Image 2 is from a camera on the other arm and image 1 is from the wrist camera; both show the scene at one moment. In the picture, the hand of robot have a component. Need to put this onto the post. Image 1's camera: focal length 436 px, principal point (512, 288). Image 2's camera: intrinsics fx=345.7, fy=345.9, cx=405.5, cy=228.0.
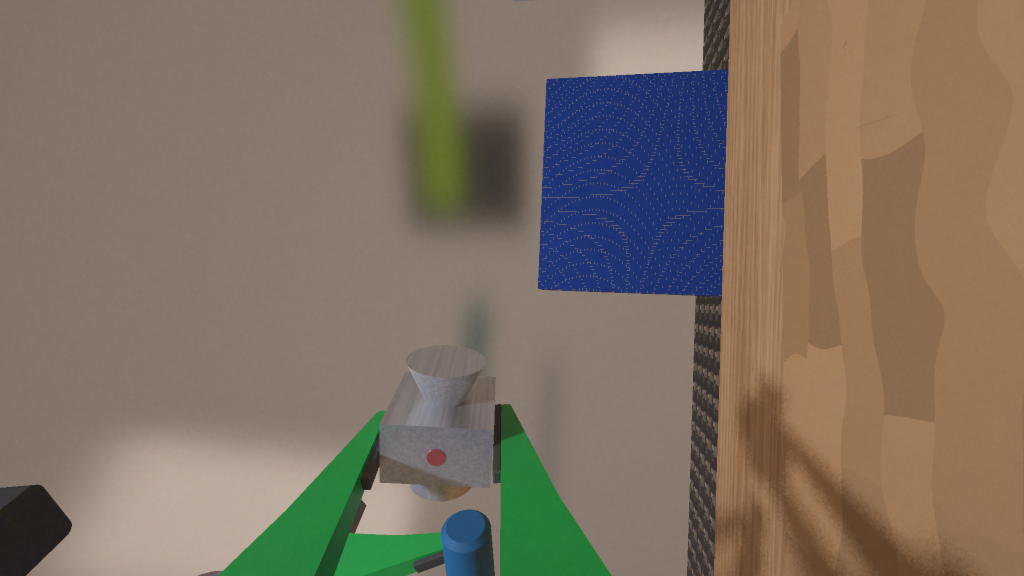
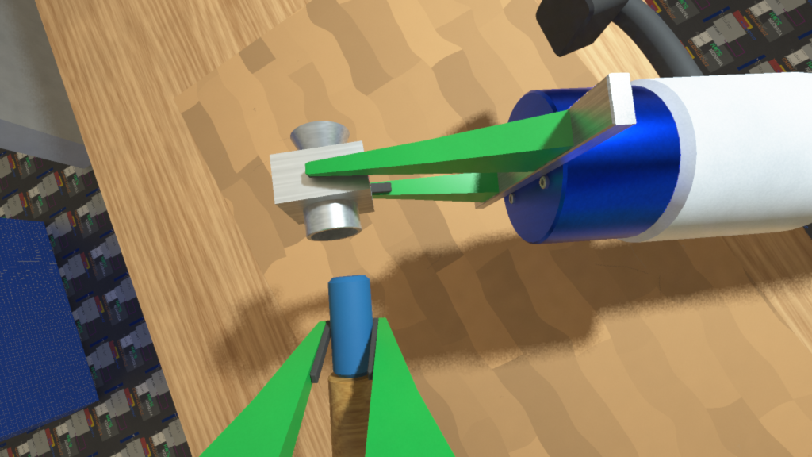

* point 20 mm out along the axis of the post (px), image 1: (460, 479)
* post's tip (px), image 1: (465, 525)
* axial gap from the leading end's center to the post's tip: 17 mm
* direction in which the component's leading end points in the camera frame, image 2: [0.18, 0.96, -0.21]
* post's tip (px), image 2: (348, 276)
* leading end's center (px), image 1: (441, 478)

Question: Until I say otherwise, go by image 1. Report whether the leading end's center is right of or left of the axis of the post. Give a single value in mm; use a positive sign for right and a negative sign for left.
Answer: -6

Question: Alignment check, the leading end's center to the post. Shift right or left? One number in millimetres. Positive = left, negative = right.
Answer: -6

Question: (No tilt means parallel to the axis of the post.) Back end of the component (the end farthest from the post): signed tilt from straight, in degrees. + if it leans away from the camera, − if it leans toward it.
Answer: 4°

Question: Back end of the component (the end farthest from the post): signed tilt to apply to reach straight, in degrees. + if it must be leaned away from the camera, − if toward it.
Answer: -4°
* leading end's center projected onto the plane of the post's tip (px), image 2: (337, 277)
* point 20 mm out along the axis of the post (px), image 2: (345, 228)
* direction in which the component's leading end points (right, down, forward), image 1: [-0.07, 0.97, 0.24]
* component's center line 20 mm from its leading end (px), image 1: (443, 426)

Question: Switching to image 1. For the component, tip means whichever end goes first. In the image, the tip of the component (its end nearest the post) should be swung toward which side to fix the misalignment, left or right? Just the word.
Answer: right

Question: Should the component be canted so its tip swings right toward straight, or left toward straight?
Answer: Right

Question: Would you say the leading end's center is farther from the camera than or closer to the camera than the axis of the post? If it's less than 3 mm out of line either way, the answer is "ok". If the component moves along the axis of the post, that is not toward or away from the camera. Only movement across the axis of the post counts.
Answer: farther
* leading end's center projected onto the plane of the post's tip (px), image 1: (446, 517)
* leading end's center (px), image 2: (334, 234)

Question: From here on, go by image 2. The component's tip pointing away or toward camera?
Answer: toward

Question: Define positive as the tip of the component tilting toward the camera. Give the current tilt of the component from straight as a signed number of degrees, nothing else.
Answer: 8

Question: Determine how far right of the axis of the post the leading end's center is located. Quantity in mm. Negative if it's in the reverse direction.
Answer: -5

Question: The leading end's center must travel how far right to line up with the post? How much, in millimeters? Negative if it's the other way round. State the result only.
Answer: 5
